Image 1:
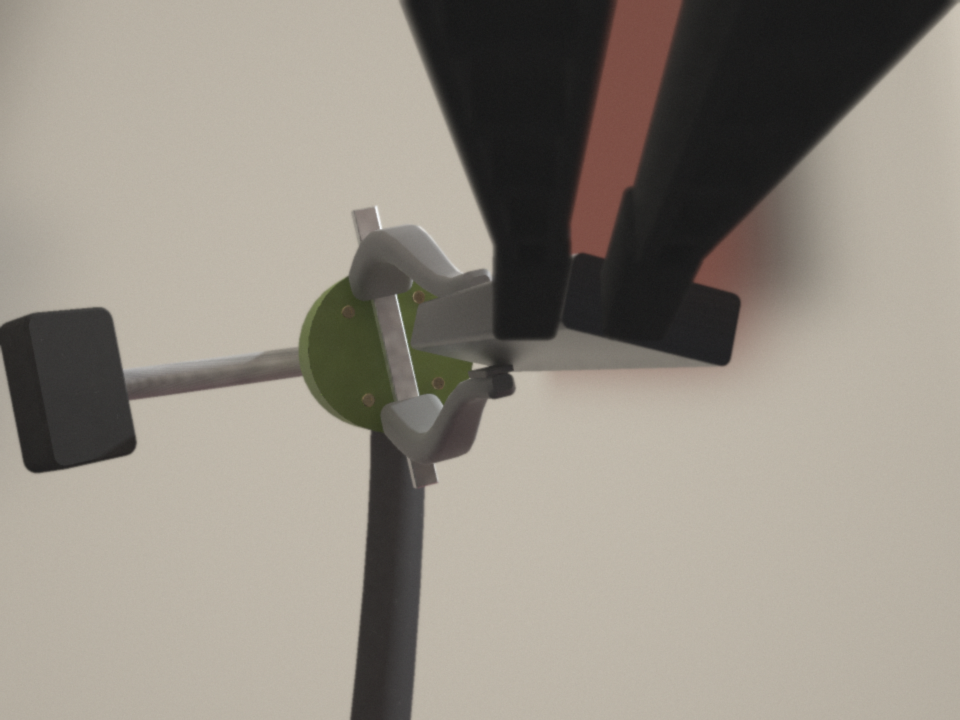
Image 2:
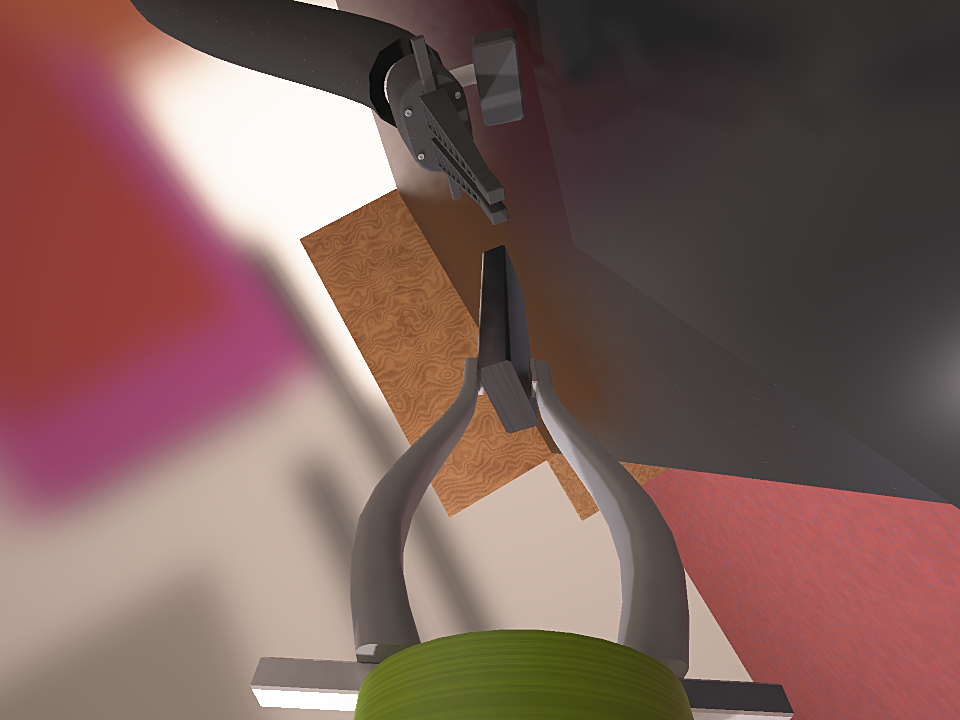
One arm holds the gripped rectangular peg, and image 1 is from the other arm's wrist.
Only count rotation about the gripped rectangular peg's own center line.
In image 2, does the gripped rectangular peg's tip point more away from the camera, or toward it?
away
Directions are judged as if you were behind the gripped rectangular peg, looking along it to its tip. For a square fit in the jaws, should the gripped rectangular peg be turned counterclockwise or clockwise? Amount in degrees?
25 degrees clockwise
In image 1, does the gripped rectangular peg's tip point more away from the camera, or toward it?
toward
